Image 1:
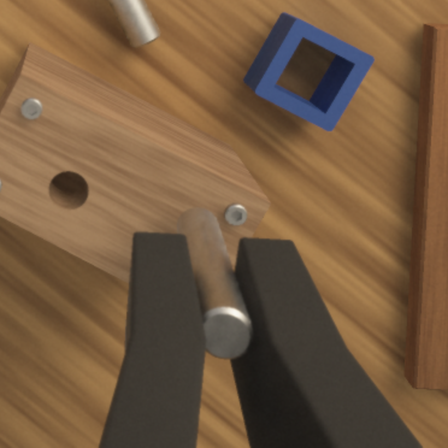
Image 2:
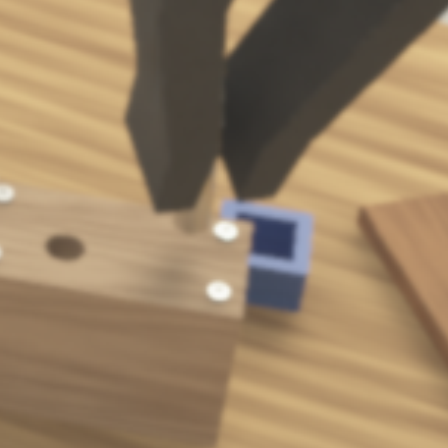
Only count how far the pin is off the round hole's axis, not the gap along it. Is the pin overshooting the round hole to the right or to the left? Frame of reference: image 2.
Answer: right
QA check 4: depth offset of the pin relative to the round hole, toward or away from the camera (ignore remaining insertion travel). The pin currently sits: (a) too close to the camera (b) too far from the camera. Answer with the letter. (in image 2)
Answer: b
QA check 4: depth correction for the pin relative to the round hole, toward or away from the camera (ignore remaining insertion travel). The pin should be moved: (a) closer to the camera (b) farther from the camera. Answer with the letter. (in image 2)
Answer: a
